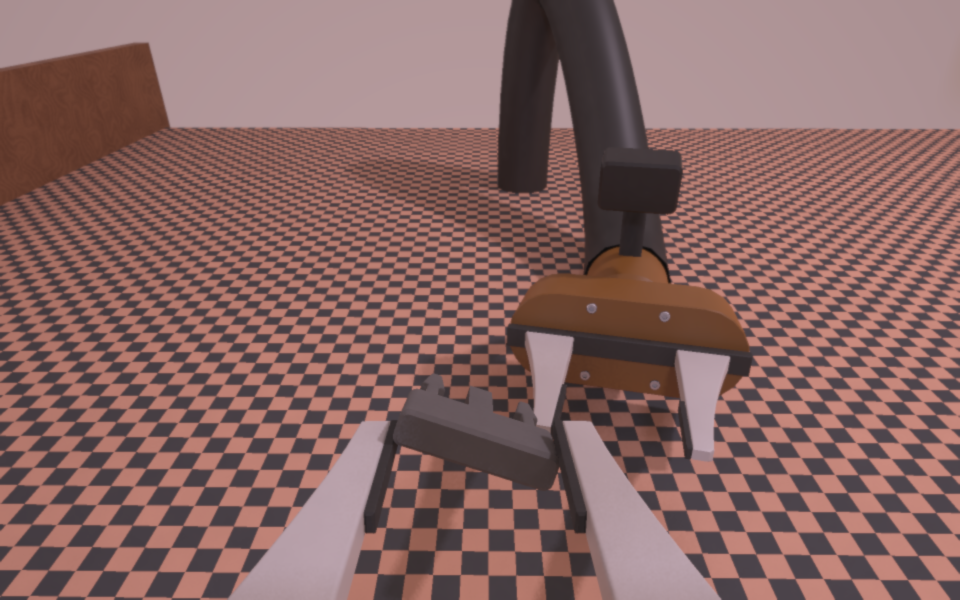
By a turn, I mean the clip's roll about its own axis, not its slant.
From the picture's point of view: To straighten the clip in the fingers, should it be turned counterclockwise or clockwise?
Counterclockwise
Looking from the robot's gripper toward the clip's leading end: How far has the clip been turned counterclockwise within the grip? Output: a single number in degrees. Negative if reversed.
-18.3
